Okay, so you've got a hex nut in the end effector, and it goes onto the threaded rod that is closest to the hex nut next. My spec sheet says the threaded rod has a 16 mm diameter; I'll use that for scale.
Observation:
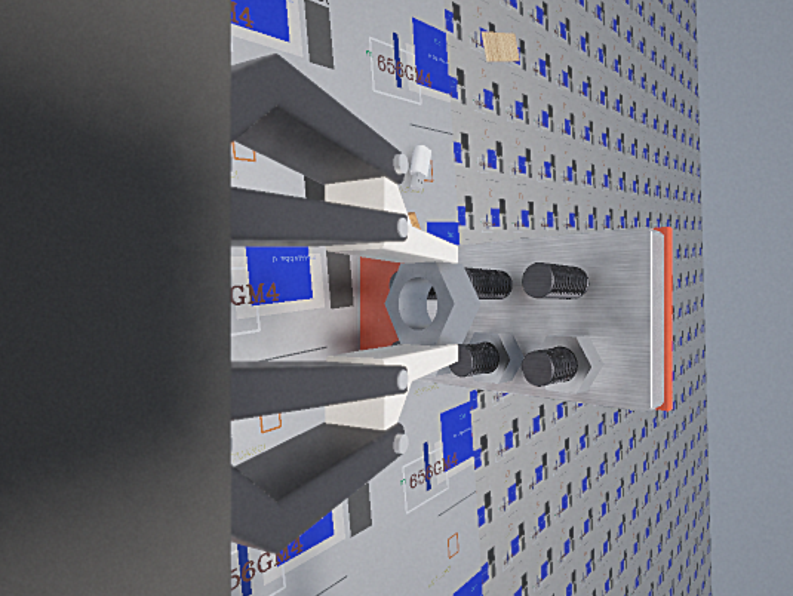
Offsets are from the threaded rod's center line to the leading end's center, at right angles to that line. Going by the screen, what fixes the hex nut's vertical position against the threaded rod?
Bring it higher
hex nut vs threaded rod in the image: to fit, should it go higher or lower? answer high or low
high
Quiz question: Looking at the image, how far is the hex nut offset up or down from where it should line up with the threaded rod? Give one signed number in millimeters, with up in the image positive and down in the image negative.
-10 mm
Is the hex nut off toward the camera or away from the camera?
toward the camera
